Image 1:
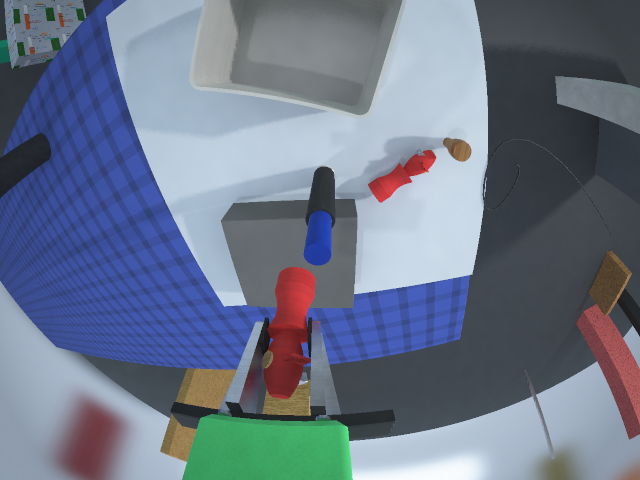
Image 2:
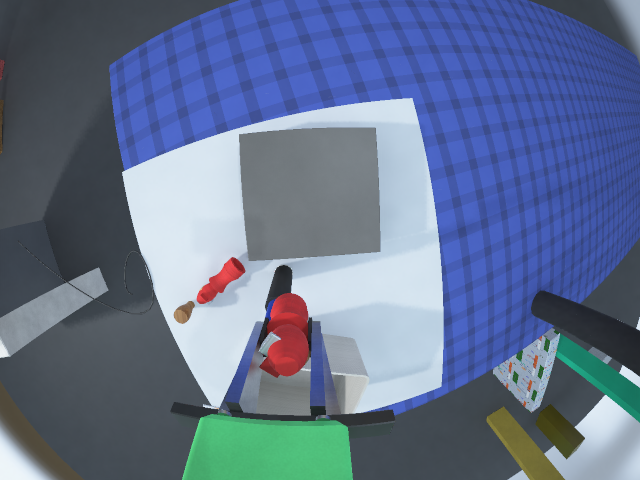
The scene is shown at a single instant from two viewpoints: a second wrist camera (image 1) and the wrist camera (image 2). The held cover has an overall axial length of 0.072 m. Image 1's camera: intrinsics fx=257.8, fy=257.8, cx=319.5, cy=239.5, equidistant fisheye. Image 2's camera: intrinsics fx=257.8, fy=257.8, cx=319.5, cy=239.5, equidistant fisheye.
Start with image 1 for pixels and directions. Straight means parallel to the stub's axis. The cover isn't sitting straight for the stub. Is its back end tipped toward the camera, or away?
Away

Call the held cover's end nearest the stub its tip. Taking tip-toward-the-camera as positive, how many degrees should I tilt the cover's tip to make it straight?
-7.4 degrees

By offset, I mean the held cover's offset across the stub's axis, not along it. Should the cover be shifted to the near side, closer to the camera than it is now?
Yes

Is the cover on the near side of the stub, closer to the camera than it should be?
No
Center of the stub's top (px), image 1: (317, 254)
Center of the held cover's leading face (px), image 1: (296, 279)
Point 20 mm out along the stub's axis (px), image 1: (315, 278)
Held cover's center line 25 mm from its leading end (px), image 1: (291, 313)
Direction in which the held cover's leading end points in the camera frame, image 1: [0.06, -0.67, 0.74]
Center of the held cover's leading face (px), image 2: (289, 309)
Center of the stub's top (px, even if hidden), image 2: (273, 331)
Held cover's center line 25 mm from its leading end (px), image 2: (288, 323)
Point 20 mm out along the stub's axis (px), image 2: (270, 347)
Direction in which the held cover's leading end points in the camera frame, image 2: [-0.09, -0.06, 0.99]
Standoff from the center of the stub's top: 1.5 mm
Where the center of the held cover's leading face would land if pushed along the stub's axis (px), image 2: (289, 308)
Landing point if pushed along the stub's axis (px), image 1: (297, 277)

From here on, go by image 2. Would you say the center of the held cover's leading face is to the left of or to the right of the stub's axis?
Right

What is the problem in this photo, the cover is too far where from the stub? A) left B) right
B
